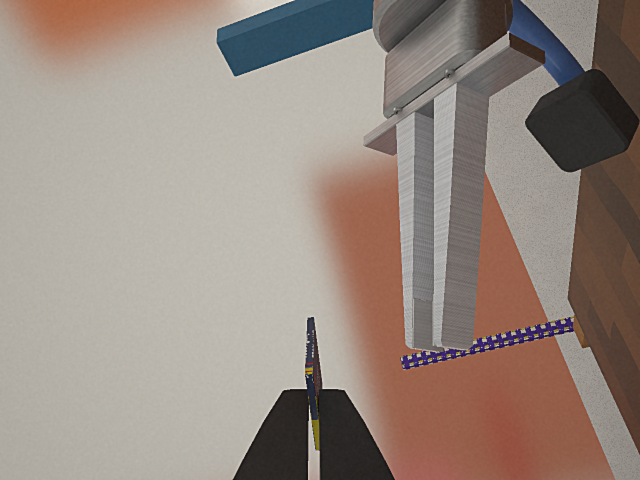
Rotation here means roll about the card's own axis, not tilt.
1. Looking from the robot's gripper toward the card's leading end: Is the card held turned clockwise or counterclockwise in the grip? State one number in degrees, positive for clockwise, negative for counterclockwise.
-7
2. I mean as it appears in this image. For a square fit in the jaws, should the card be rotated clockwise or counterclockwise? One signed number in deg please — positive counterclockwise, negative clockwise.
-7
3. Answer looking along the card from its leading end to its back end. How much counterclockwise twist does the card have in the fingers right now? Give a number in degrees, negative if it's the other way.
-7
